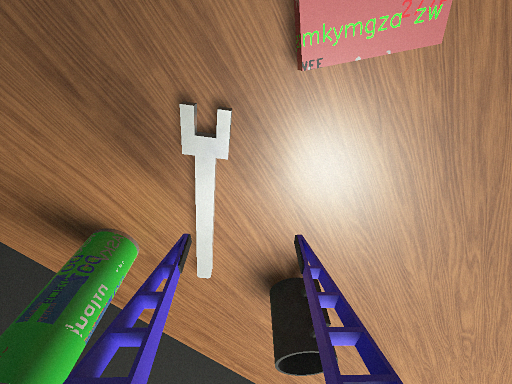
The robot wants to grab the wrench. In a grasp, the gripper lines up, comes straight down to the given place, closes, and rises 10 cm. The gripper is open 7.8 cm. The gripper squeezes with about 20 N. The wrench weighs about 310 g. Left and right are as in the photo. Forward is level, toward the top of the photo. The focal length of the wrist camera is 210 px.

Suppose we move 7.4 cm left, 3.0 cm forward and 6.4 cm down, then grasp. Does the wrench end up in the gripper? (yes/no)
no
